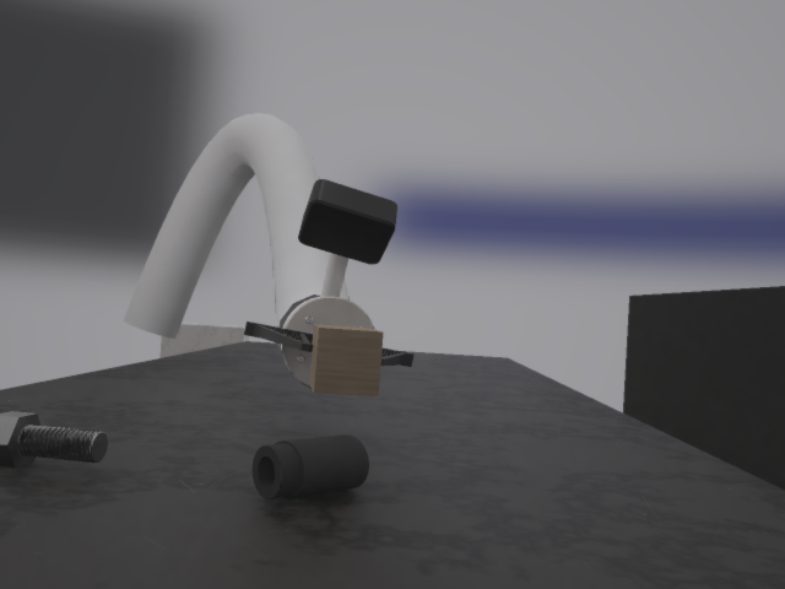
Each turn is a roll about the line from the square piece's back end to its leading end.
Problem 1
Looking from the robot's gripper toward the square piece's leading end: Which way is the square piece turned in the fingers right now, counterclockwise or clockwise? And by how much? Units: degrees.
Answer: Clockwise, 7°
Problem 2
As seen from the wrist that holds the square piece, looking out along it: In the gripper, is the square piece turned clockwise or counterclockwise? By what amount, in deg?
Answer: Clockwise, 7°
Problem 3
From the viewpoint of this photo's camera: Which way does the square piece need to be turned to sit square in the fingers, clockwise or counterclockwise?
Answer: Clockwise
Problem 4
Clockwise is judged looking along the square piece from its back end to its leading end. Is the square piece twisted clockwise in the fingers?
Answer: Yes
